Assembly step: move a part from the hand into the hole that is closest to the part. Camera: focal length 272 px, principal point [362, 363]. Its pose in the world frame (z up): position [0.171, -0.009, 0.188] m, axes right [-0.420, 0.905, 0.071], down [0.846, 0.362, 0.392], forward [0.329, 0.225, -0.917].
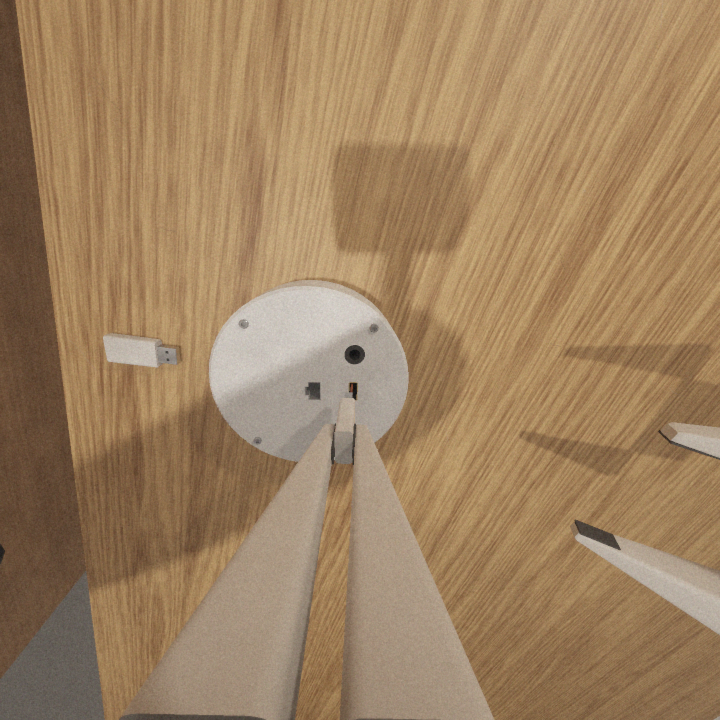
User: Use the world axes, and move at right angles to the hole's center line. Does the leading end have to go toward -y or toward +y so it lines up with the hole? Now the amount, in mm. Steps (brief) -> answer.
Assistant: Move to the right ≈ 3.1 mm, along [-0.46, 0.89, 0.00]
Move away from the viewer ≈ 0.1 mm, along [0.89, 0.46, 0.00]
y: 3.1 × 0.89 + 0.1 × 0.46 = 2.8 mm
So: +y, 2.8 mm

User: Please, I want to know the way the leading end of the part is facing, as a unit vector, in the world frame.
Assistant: [-0.03, 0.08, -1.00]

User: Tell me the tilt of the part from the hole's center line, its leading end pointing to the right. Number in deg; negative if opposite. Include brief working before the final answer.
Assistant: Leading end at [348, 400]
30 mm back along its center line: [345, 431]
If it were straight, that would be at [350, 431]
The difference has a component of 4.7 px to the left
At about 1.97 px/mm, that's 4.7 / 1.97 = 2.4 mm
Its rear end leans asin(2.4 / 30) = 5° that way, so its leading end points to the right
So: 5

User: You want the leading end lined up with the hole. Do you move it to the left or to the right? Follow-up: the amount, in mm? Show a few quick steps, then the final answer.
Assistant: Leading end at [348, 400], hole at [353, 391]
Gap along the axis ≈ 11.4 mm
Pushed straight in, it lands at [348, 391]
Its miss has a component of 4.7 px to the left
Scale that way ≈ 1.55 px/mm
Offset = 4.7 / 1.55 = 3.0 mm
So: right, 3.0 mm

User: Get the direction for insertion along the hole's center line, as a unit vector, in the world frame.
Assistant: [0.00, 0.00, -1.00]

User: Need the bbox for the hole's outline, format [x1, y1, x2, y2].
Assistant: [348, 382, 357, 399]

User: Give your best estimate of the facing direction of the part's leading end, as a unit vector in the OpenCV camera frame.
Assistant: [0.01, -0.39, 0.92]

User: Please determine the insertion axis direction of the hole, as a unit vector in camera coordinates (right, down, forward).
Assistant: [-0.07, -0.39, 0.92]

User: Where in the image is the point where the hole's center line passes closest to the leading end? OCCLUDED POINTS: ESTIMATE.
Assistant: [353, 400]
